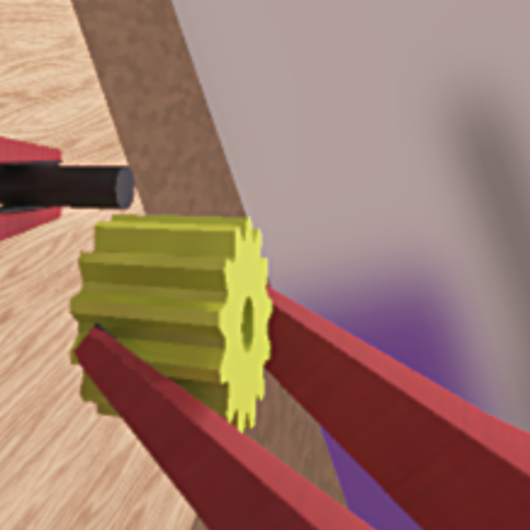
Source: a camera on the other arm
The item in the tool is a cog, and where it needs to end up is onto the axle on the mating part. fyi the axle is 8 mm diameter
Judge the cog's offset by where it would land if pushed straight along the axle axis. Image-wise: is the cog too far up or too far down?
Too far down
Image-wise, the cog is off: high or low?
Low
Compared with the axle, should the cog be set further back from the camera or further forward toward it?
Further back
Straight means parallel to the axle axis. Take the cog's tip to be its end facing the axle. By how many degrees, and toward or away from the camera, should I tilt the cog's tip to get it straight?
3 degrees, away from the camera.
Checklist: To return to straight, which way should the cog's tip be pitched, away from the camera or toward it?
The tip should be pitched 3° away from the camera.
